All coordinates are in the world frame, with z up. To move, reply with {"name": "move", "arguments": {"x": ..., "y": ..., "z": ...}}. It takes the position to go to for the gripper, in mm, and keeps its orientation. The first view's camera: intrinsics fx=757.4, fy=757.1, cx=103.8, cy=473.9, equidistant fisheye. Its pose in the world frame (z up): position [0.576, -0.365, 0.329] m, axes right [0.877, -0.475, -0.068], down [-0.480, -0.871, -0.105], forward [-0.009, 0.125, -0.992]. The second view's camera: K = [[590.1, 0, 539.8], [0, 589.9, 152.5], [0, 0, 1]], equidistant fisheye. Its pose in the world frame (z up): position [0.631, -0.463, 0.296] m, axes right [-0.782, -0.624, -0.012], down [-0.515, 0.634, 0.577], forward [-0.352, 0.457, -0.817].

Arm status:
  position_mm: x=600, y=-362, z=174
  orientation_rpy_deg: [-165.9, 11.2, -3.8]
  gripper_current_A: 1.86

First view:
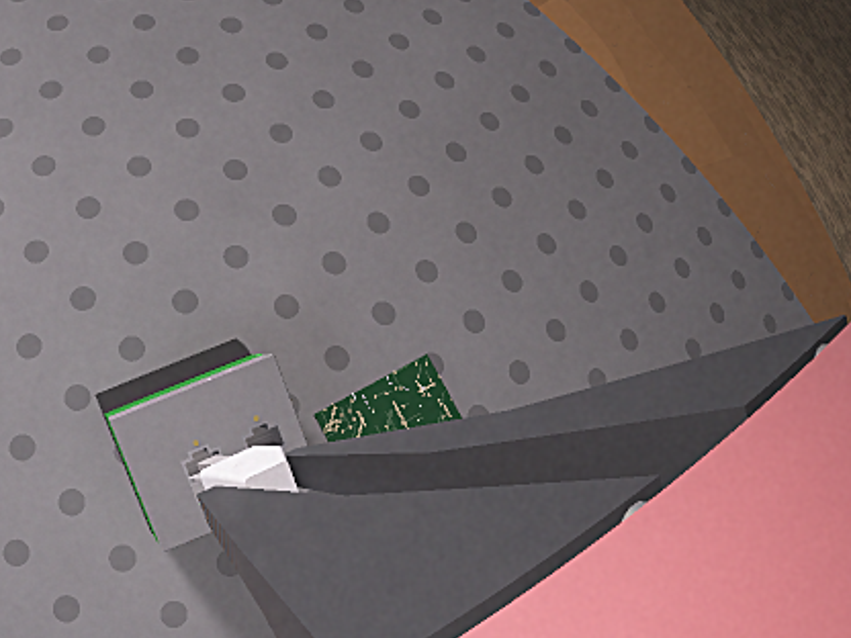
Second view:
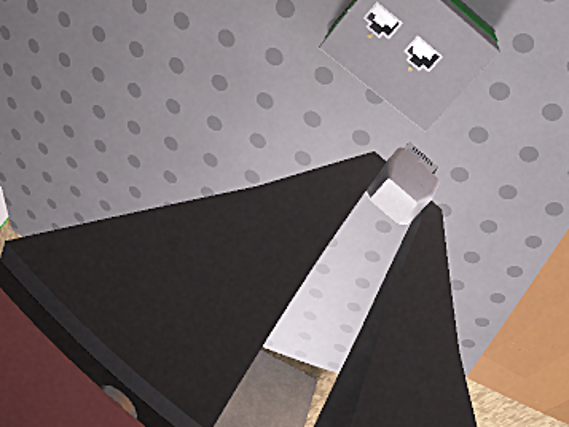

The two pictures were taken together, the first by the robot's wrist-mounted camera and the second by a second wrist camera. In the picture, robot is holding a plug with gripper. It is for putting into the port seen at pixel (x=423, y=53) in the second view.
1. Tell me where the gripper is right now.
x=600, y=-362, z=174
